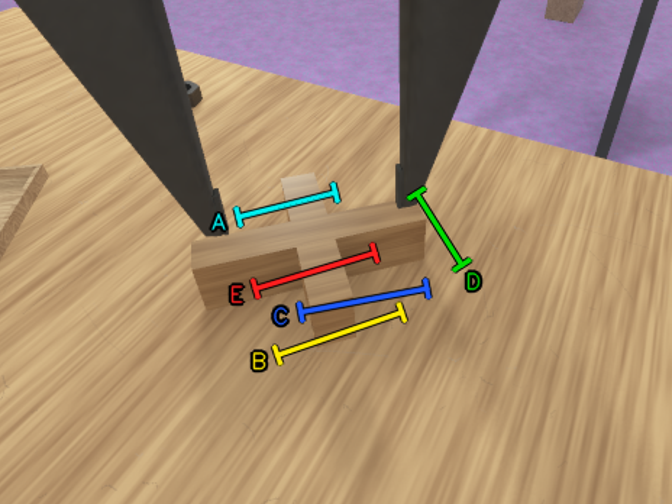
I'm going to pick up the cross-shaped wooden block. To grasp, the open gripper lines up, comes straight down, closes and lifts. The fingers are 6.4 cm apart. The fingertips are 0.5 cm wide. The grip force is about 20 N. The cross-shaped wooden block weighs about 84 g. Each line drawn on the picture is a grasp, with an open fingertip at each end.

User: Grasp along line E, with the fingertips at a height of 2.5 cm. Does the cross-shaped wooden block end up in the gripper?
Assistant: Yes.
